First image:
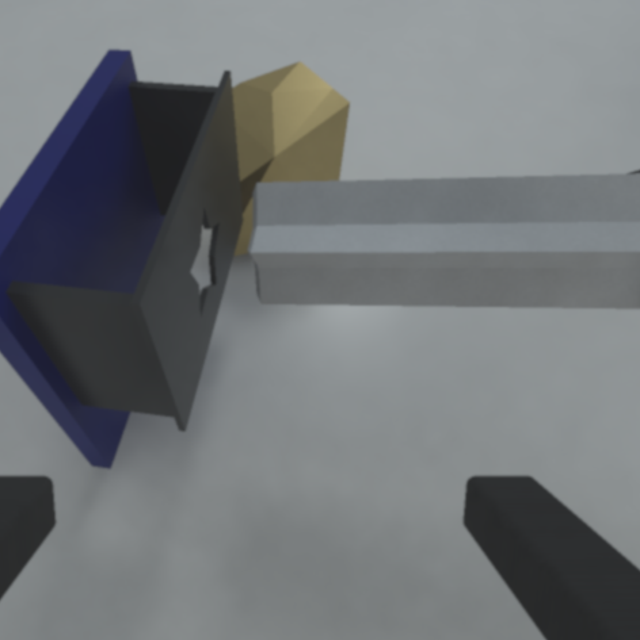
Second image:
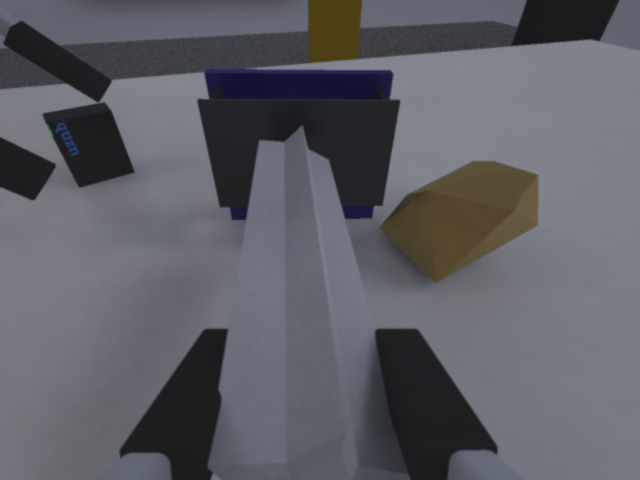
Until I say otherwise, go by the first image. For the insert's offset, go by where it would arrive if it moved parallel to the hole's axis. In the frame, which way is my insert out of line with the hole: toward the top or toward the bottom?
top
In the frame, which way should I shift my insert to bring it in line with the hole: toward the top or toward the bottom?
bottom
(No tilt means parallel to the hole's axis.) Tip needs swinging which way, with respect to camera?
Toward the camera.
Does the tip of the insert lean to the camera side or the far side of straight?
It leans to the far side, by 2°.
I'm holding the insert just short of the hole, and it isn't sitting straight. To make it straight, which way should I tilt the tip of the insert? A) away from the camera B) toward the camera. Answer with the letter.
B
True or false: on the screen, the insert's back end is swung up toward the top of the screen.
True
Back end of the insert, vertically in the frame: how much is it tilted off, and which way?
6°, up
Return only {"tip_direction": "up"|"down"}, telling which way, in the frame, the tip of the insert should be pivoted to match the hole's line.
{"tip_direction": "up"}
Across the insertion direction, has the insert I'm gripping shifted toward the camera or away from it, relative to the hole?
It has shifted toward the camera.
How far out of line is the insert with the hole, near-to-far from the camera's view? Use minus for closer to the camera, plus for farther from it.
-7 mm
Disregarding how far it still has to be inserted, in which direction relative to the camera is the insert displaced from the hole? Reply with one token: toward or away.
toward
